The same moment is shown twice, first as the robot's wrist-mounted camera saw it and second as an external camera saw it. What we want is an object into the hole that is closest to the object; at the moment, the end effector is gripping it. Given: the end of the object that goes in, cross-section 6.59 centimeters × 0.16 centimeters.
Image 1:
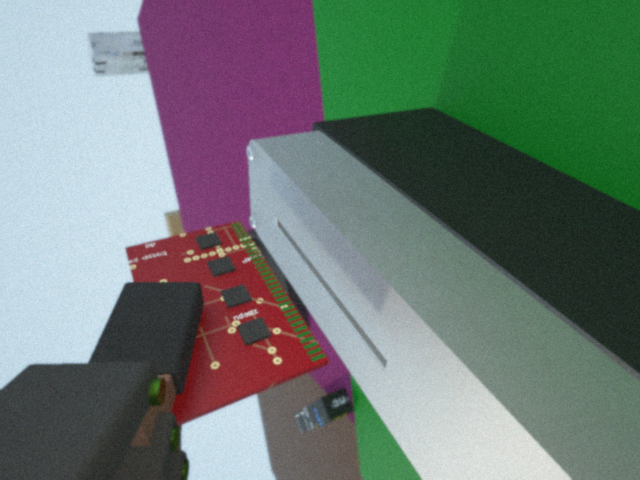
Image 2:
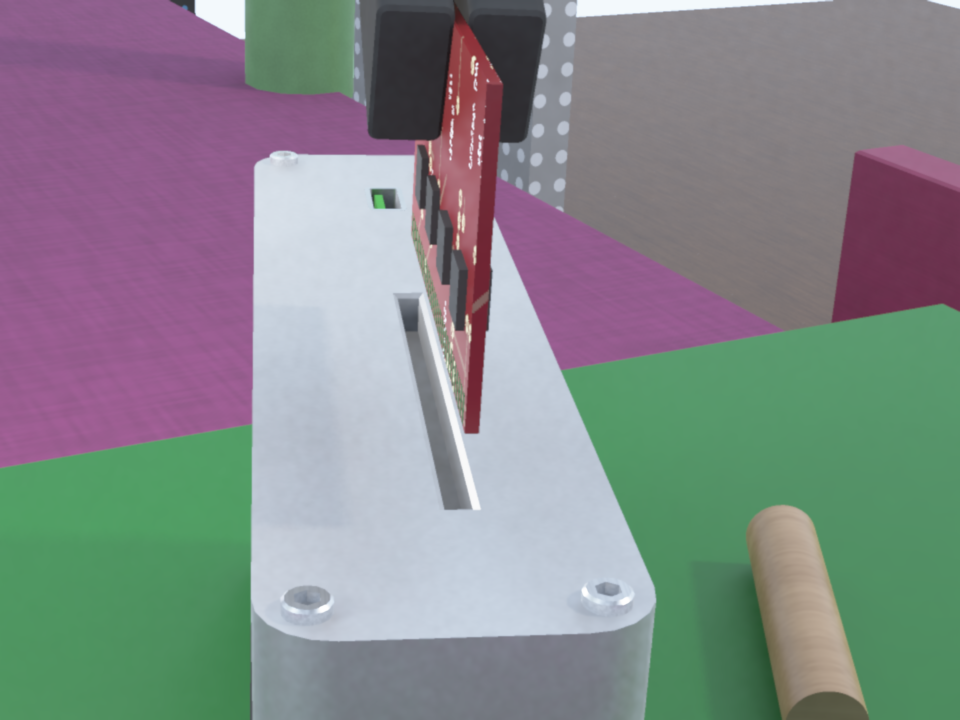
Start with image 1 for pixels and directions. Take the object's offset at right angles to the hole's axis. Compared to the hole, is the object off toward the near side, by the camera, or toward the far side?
Toward the far side, 4.4 mm.
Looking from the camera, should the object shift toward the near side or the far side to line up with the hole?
Near side
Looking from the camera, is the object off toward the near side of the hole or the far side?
Far side
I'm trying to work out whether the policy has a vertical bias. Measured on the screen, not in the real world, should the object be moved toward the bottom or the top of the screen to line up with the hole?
Bottom
